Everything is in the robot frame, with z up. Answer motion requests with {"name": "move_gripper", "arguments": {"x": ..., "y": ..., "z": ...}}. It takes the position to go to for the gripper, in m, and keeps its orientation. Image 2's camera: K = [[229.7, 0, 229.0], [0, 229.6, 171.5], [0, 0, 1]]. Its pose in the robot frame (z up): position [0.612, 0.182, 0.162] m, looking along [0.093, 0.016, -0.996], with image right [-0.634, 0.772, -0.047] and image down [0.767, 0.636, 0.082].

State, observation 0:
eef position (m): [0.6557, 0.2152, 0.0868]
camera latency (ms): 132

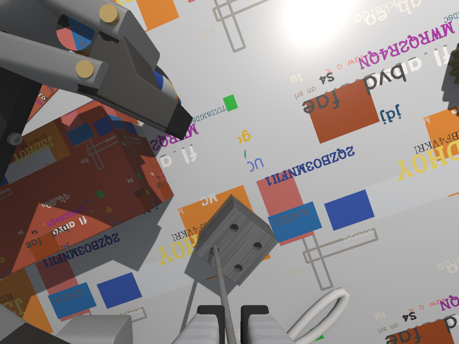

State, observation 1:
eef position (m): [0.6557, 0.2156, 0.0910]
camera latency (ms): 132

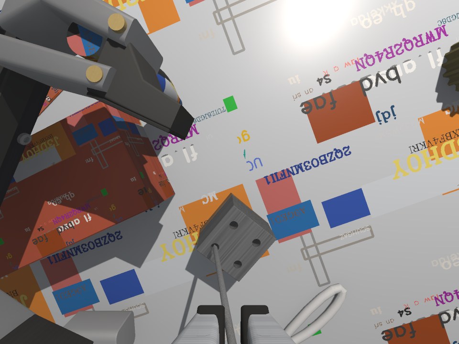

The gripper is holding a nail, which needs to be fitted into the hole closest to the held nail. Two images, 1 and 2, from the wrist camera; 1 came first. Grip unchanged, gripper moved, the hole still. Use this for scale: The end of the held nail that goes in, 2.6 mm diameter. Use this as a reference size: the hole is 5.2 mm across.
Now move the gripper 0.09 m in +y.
{"name": "move_gripper", "arguments": {"x": 0.6557, "y": 0.3056, "z": 0.0910}}
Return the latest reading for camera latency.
132 ms
